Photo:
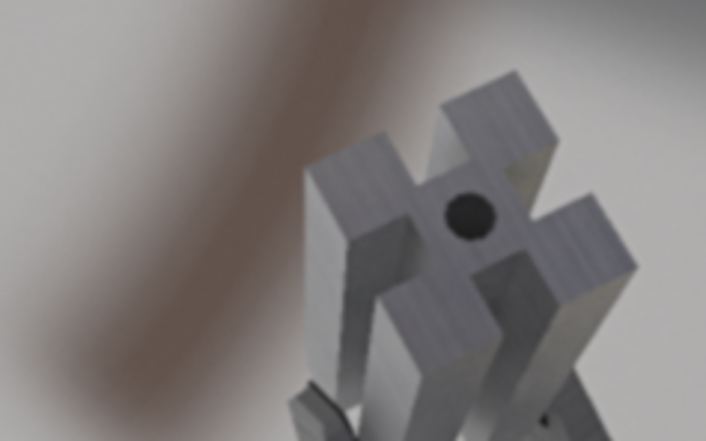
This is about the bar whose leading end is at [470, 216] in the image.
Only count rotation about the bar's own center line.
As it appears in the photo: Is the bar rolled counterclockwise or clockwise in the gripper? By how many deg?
clockwise, 10 deg
